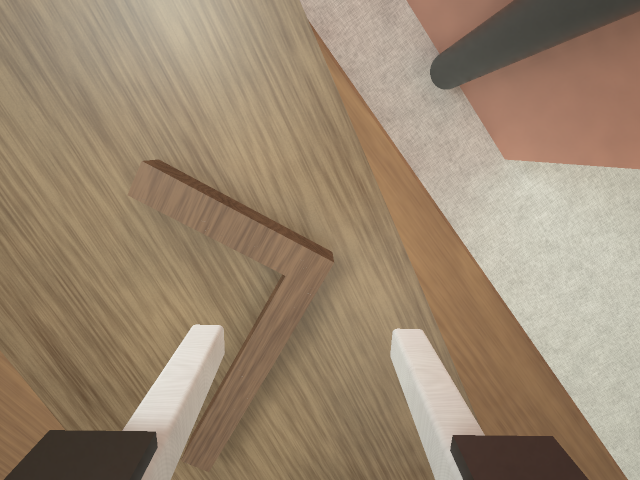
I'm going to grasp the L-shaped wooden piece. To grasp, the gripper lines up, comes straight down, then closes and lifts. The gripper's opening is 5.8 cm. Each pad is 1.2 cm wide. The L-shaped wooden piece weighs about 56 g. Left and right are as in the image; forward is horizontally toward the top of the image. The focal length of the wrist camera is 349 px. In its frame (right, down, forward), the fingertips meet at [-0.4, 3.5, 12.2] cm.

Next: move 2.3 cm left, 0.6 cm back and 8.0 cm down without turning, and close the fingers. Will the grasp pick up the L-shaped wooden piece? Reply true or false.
false

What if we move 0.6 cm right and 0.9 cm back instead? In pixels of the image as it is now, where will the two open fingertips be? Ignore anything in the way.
[243, 362] and [405, 365]

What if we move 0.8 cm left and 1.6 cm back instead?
[205, 379] and [366, 382]

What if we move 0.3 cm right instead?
[233, 339] and [399, 342]

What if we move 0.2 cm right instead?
[230, 339] and [396, 342]
